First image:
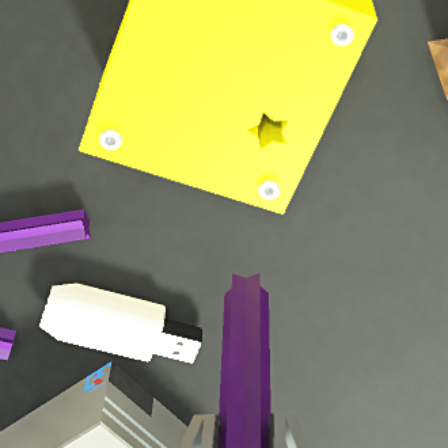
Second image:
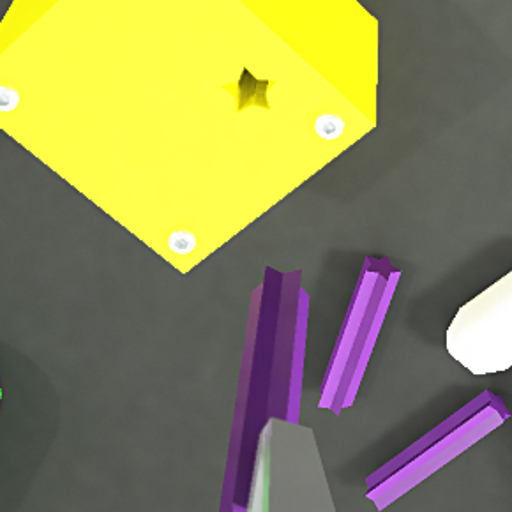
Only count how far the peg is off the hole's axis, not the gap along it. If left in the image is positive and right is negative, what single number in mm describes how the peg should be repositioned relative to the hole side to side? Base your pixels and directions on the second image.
+9.4 mm
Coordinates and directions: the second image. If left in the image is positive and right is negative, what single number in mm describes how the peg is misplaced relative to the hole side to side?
-9.4 mm
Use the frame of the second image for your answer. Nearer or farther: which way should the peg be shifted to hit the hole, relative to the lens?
Nearer
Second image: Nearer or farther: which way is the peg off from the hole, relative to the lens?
Farther
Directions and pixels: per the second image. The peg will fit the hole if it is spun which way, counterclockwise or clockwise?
clockwise
